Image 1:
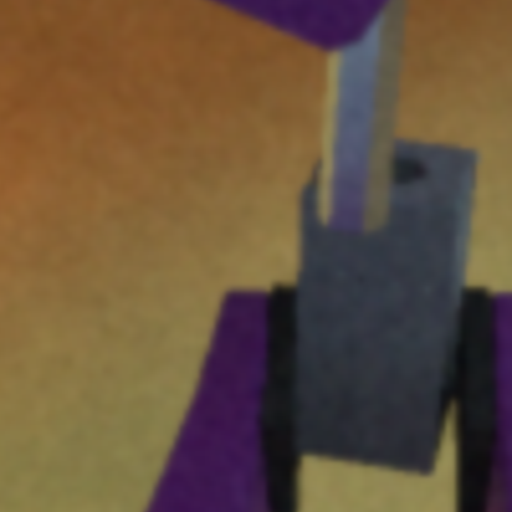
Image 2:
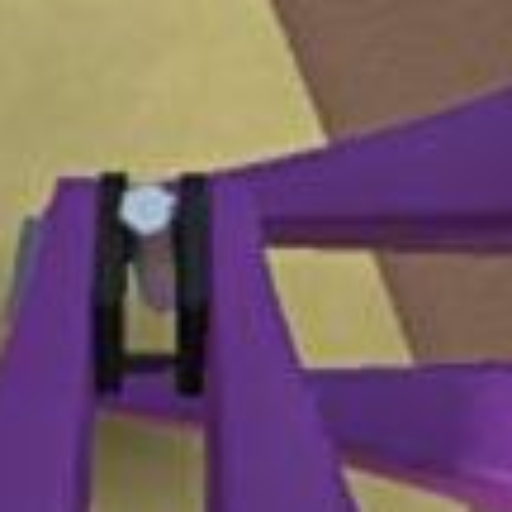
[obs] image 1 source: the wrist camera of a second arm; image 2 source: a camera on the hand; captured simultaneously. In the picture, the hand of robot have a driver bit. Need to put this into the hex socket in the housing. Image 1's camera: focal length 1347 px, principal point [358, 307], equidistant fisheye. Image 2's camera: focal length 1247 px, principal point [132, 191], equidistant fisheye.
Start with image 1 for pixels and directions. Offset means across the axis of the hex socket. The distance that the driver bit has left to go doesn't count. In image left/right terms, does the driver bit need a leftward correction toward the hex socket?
No

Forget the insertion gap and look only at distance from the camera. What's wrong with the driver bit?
Too close to the camera.

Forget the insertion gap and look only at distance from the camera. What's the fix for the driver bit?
Move it away from the camera.

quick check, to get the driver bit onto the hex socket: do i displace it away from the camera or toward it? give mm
away from the camera, 11 mm
